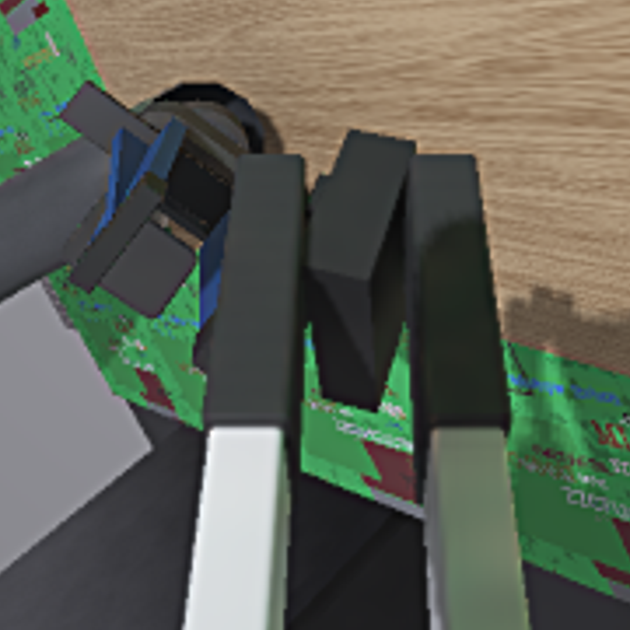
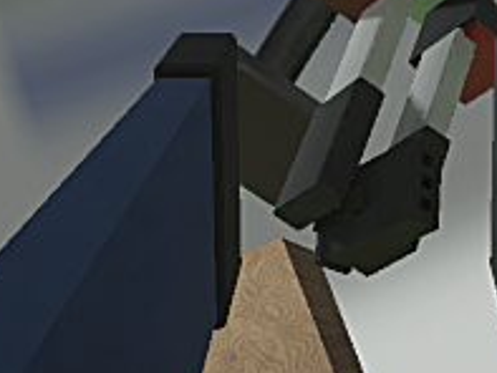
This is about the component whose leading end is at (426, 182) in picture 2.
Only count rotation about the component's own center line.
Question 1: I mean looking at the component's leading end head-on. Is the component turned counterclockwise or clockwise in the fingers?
counterclockwise
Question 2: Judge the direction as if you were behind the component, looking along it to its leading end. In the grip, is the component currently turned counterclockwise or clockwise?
clockwise
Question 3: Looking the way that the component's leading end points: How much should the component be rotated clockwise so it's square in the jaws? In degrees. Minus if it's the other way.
-17
